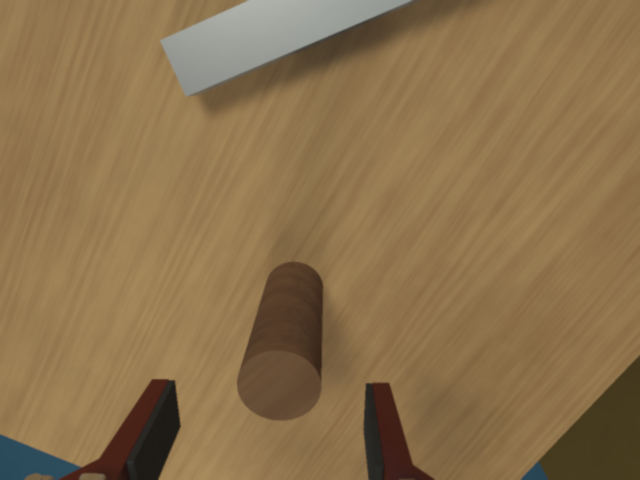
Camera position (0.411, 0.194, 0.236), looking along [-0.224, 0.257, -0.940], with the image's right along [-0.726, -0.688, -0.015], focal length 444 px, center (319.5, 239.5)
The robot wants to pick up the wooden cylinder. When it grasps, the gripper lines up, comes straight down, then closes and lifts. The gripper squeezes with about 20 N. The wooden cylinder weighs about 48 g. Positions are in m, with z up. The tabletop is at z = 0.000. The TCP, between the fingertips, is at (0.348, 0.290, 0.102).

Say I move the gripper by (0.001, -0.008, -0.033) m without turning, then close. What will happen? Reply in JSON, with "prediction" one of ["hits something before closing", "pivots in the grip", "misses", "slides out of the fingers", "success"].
{"prediction": "success"}

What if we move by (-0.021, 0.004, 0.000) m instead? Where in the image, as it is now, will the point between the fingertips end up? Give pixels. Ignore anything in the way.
(304, 442)

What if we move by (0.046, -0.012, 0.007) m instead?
(186, 317)
